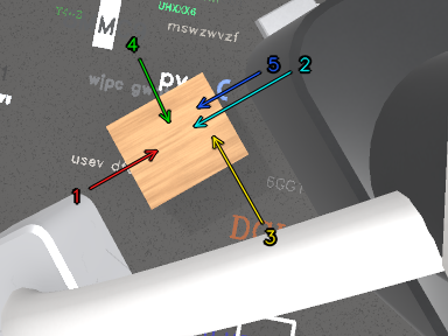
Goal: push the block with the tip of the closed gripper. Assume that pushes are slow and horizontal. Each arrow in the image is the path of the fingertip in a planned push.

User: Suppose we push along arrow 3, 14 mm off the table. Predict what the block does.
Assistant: It slides, and turns counterclockwise by about 25° (seen from above).
